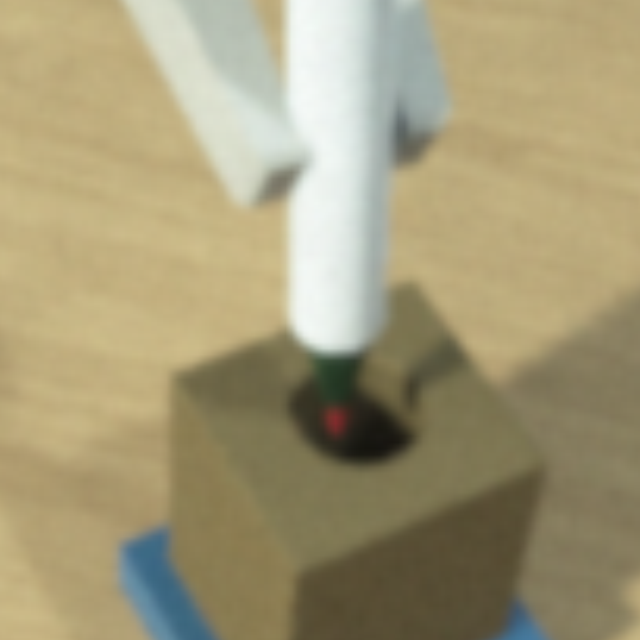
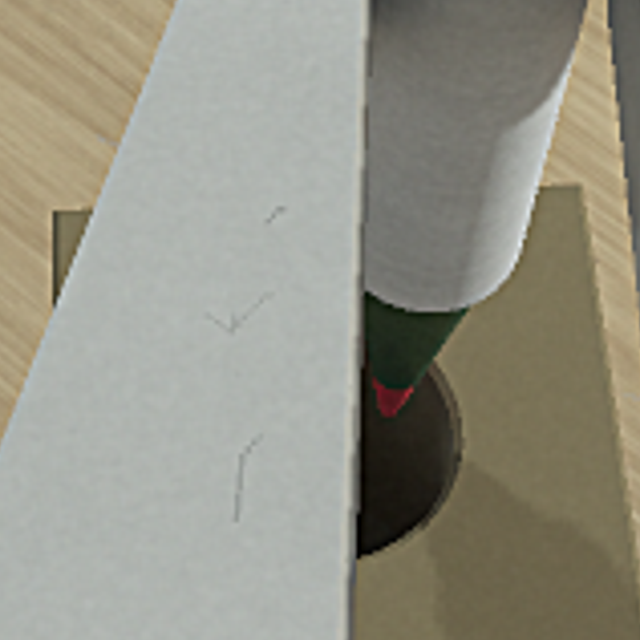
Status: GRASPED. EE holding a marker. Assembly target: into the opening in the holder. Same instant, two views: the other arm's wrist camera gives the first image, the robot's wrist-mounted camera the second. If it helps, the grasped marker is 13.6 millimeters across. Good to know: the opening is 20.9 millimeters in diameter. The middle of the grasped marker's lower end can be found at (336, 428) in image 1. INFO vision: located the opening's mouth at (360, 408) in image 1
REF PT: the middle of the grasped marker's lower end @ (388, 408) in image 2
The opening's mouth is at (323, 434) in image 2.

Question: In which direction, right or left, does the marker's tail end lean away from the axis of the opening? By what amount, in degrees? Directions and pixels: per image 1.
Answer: Left, 3°
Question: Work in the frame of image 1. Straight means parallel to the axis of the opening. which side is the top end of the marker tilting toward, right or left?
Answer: left
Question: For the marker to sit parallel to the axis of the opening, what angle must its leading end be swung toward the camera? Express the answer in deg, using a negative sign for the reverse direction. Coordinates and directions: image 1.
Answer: 1
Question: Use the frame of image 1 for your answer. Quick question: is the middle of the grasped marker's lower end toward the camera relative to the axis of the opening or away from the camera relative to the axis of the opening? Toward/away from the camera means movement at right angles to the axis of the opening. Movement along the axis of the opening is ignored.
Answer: Toward
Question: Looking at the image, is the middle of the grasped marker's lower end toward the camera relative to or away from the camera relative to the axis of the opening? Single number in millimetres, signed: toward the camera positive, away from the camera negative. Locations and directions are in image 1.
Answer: 4.6
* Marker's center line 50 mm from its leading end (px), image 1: (340, 221)
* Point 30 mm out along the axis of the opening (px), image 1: (375, 287)
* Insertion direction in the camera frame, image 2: [-0.05, 0.61, 0.79]
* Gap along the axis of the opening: 0.2 mm
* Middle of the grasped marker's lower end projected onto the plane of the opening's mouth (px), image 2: (388, 409)
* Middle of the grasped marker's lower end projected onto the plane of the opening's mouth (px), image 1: (336, 429)
